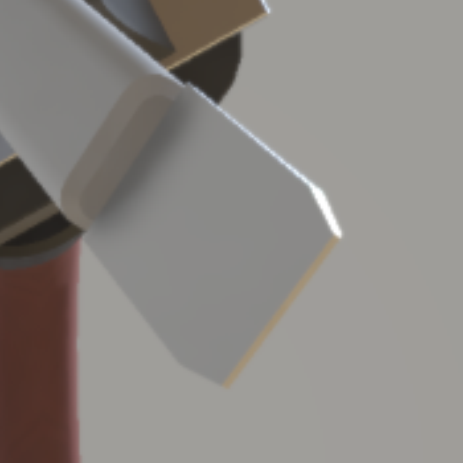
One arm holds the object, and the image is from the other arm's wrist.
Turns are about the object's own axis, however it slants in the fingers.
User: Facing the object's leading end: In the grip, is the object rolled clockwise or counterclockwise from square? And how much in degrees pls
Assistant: 30.7° counterclockwise
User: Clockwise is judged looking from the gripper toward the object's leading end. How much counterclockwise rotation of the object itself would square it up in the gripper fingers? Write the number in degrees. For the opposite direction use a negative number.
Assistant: 30.7
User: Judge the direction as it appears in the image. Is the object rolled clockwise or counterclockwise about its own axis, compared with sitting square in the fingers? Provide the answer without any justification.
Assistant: Counterclockwise
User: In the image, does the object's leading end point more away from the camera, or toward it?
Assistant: Toward
